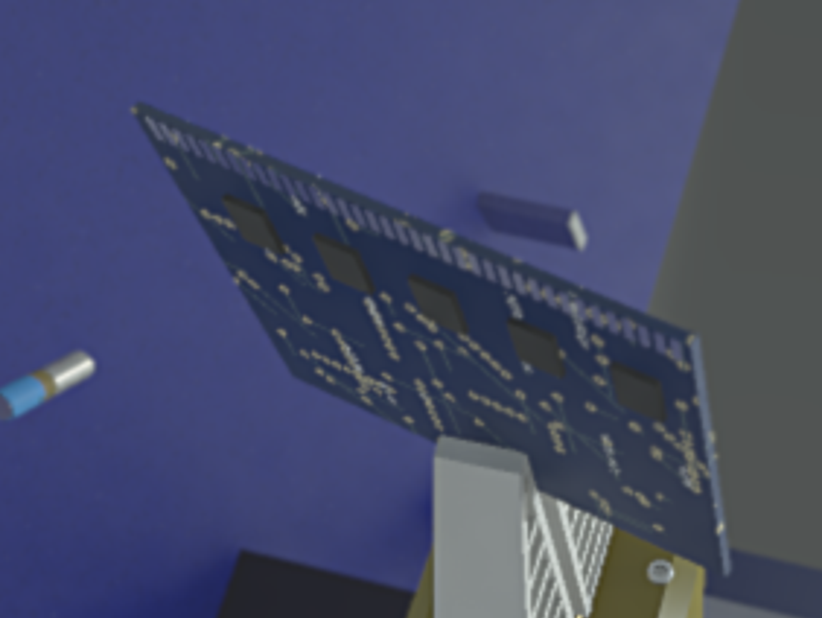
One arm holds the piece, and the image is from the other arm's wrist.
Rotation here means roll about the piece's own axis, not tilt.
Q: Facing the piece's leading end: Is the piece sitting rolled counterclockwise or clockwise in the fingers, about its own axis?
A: Clockwise

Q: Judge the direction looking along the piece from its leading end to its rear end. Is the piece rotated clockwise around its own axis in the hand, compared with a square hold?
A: Yes
